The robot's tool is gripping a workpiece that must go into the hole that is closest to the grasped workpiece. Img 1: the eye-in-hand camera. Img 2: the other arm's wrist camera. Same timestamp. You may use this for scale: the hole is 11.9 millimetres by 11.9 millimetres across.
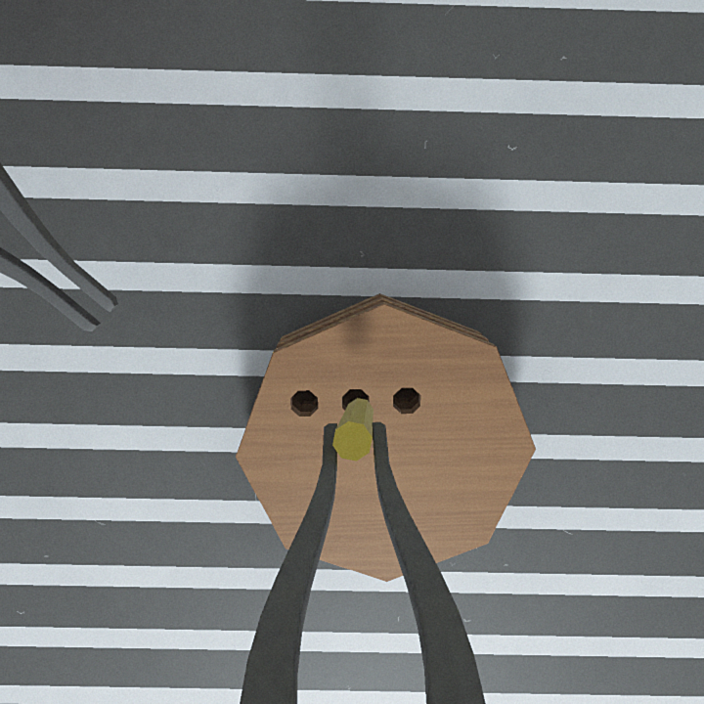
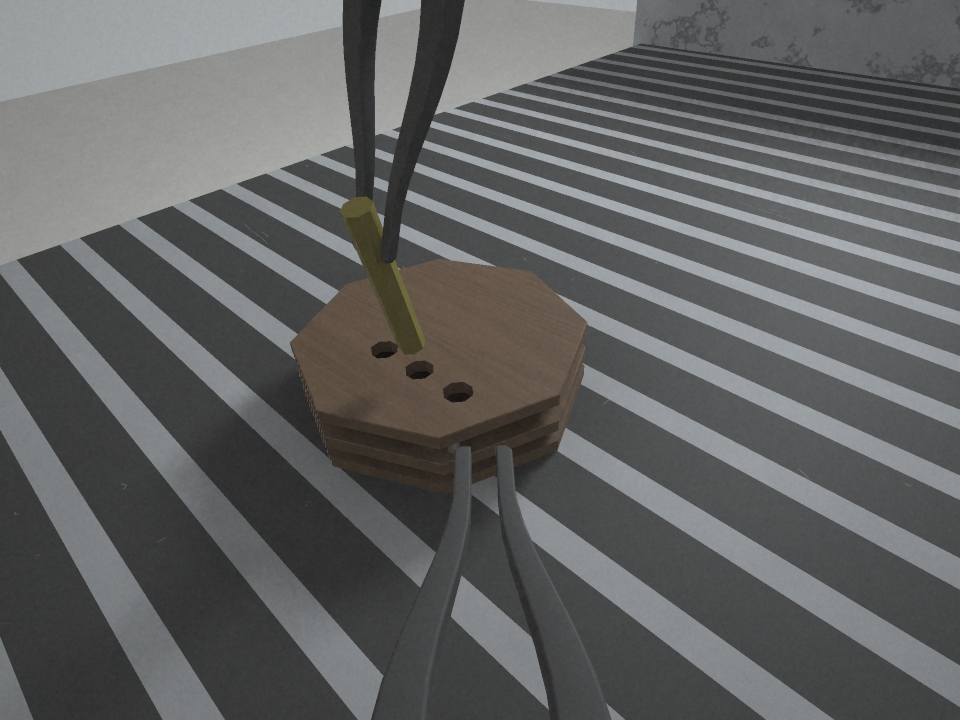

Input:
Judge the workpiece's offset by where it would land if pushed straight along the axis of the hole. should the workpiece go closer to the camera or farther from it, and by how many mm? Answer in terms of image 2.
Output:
closer to the camera, 1.0 mm
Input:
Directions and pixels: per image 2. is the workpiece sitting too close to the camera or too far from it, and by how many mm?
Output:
too far from the camera, 1.0 mm
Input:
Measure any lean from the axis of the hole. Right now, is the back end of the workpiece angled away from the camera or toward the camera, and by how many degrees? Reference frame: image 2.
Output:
Toward the camera, 11 degrees
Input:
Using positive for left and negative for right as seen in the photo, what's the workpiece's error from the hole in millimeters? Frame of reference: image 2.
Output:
+1.4 mm
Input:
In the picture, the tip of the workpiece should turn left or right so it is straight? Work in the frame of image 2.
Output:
left
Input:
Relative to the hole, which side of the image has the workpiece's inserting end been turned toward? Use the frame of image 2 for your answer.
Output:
Right
